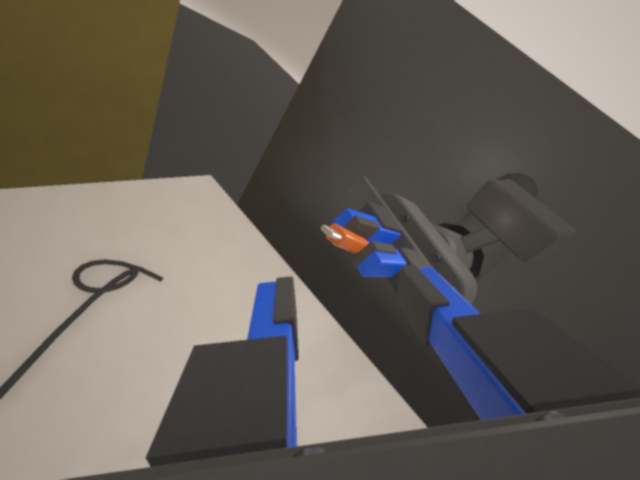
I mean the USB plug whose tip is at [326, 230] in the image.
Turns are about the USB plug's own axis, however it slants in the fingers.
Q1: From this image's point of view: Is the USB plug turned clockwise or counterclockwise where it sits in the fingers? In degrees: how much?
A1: Counterclockwise, 19°
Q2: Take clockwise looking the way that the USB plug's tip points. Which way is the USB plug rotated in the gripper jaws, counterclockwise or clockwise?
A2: Clockwise
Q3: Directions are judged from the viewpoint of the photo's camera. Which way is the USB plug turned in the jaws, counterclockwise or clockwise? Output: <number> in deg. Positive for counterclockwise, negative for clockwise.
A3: 19
